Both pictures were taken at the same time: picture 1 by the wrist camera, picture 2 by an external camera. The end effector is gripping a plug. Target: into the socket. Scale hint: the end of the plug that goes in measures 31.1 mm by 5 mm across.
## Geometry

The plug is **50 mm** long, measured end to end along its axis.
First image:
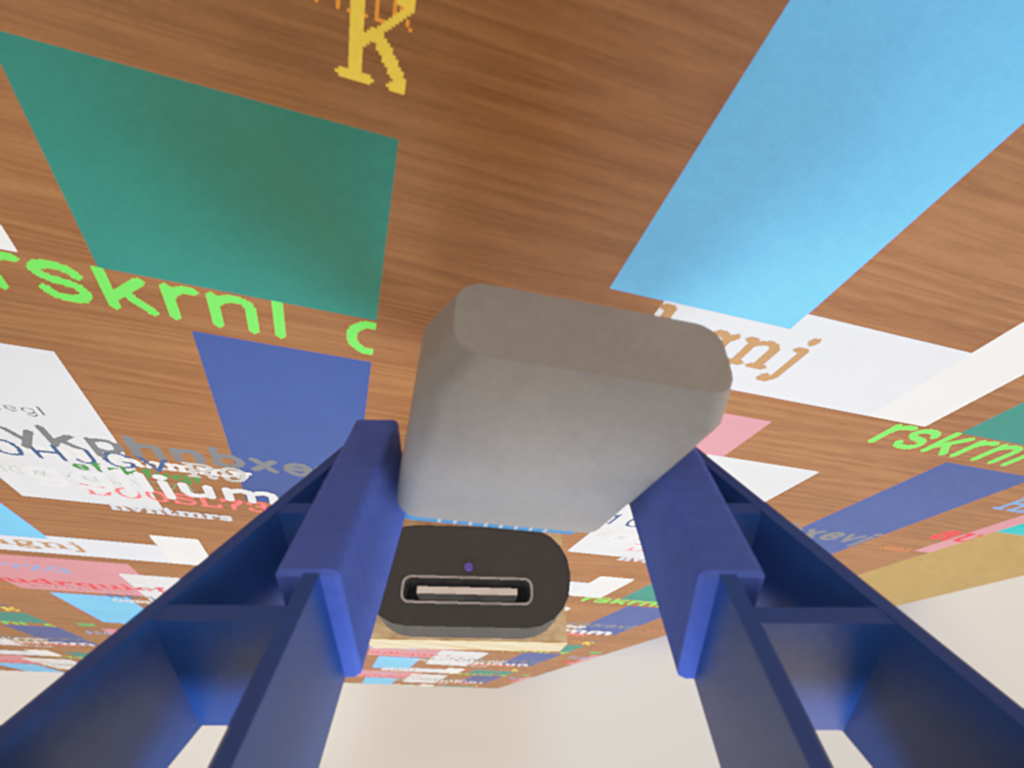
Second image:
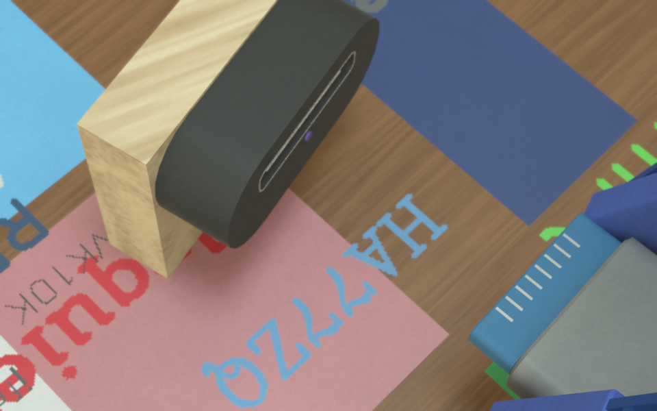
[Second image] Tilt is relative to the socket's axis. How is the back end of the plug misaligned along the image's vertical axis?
Tilted down

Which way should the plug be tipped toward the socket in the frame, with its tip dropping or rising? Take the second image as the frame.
dropping

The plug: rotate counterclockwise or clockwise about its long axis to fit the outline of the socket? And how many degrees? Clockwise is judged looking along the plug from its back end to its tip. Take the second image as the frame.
0°

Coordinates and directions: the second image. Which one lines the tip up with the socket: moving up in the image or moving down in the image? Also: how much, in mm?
up, 5 mm

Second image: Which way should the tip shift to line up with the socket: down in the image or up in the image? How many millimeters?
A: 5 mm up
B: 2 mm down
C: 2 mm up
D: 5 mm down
A

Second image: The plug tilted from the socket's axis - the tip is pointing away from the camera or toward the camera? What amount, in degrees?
away, 5°

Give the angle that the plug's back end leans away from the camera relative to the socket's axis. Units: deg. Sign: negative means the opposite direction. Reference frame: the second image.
-5
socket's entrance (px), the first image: [467, 590]
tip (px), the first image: [492, 513]
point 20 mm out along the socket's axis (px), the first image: [466, 567]
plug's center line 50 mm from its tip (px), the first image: [599, 338]
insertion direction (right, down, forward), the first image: [-0.06, 0.57, 0.82]
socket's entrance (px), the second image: [308, 120]
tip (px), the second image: [525, 274]
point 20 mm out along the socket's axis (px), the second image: [404, 173]
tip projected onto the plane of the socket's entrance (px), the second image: [294, 144]
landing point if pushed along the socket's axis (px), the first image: [486, 582]

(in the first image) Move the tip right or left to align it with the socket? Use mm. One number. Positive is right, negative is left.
-5
